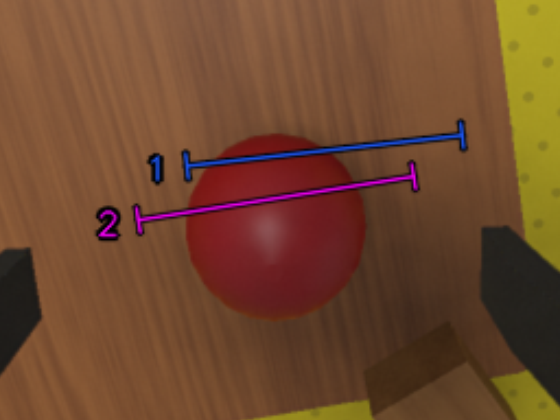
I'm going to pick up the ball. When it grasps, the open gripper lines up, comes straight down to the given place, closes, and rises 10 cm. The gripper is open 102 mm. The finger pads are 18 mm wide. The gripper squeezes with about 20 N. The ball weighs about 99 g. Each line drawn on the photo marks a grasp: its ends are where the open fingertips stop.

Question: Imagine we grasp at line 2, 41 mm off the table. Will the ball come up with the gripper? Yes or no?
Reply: Yes
